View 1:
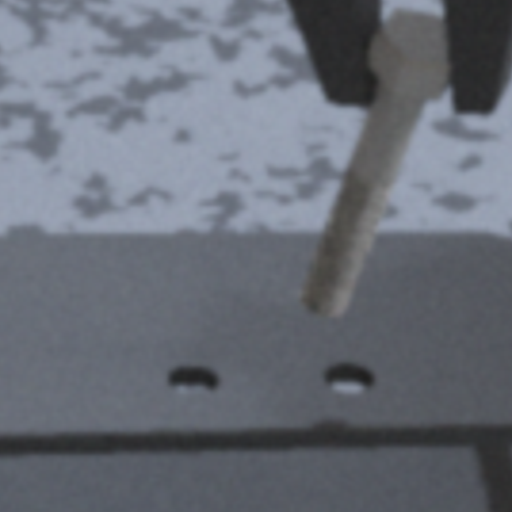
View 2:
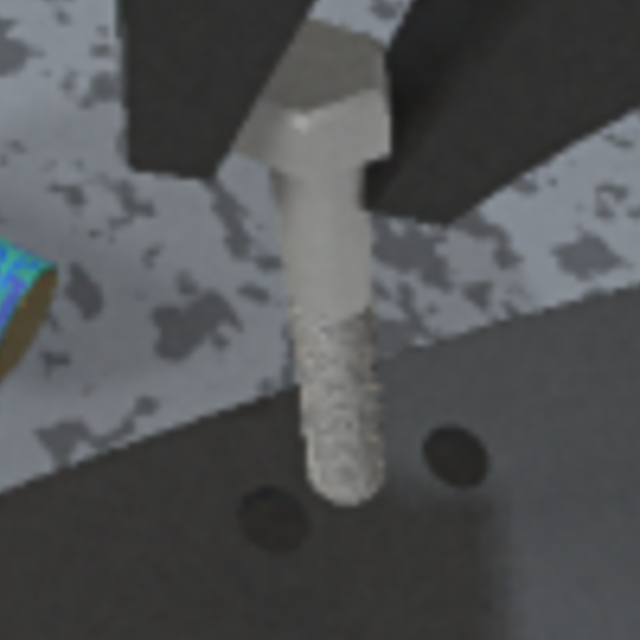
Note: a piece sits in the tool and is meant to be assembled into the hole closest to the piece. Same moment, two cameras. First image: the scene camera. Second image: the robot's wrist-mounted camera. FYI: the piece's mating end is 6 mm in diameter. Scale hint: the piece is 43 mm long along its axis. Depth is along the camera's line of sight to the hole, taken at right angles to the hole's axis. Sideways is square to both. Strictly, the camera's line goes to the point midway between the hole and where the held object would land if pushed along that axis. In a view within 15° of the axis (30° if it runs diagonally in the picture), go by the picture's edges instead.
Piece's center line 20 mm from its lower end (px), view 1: (367, 182)
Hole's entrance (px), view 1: (348, 377)
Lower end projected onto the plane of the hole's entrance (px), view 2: (319, 521)
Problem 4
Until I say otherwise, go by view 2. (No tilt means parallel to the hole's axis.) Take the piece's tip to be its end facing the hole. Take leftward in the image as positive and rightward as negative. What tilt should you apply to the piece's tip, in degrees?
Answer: 18°
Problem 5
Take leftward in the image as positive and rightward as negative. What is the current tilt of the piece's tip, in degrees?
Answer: -18°
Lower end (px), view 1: (322, 301)
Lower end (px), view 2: (345, 474)
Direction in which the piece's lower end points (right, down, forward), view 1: [-0.33, 0.57, 0.75]
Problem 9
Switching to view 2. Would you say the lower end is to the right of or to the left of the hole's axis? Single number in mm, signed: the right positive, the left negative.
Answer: 3
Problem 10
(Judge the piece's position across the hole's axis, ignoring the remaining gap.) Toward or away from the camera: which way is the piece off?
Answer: Away from the camera
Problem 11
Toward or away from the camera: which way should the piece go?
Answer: Toward the camera
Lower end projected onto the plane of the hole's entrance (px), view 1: (317, 371)
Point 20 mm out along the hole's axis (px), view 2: (326, 415)
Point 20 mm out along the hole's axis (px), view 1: (360, 233)
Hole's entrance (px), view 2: (274, 519)
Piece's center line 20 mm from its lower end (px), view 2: (332, 312)
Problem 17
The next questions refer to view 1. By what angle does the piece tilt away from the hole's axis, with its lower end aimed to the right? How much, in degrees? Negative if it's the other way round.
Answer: -12
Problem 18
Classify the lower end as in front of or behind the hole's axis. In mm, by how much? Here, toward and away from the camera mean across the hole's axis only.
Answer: 1 mm behind
